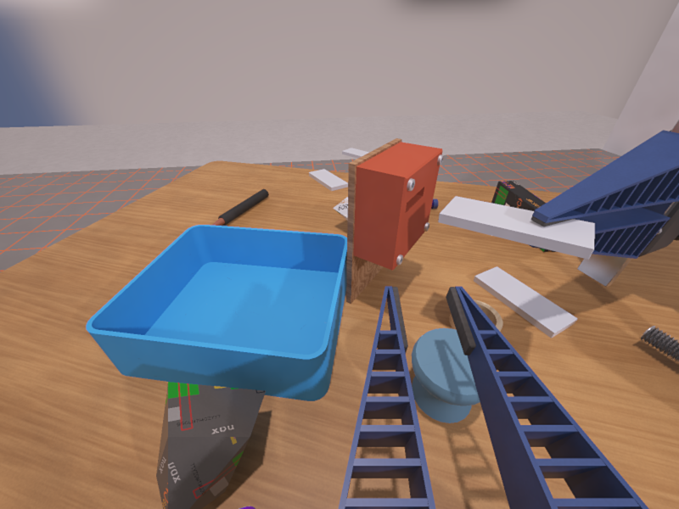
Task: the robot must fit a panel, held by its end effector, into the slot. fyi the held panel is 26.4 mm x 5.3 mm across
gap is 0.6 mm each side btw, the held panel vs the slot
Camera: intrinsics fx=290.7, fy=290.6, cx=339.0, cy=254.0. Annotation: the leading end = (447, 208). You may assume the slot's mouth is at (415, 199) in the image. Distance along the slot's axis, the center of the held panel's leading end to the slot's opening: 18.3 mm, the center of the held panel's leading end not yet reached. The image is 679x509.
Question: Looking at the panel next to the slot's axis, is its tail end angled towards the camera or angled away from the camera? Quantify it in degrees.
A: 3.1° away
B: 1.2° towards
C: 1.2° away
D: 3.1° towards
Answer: D
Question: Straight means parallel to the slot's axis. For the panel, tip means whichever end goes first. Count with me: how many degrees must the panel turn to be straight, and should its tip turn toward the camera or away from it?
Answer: 3.1 degrees, toward the camera.
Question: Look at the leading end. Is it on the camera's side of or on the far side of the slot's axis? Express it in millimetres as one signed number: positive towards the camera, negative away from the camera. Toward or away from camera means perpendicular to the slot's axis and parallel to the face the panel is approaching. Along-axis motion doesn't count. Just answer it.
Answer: -2.8
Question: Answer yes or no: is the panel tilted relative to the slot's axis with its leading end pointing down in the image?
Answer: Yes
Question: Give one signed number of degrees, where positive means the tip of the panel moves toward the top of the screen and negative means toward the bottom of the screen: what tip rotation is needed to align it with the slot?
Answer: 1.9
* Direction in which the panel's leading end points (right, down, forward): [-0.81, -0.30, 0.50]
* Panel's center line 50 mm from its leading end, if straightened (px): (549, 234)
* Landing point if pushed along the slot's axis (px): (416, 200)
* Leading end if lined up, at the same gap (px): (446, 207)
